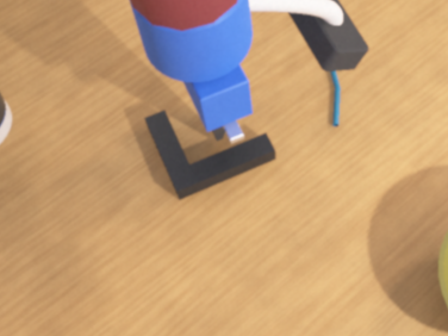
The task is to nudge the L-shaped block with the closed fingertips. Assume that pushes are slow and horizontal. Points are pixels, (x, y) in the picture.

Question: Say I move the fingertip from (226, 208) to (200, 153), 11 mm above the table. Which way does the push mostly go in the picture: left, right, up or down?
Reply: up

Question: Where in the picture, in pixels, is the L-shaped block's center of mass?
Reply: (200, 157)

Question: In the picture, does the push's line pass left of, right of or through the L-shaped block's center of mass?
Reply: Through it

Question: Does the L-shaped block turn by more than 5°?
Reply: No.
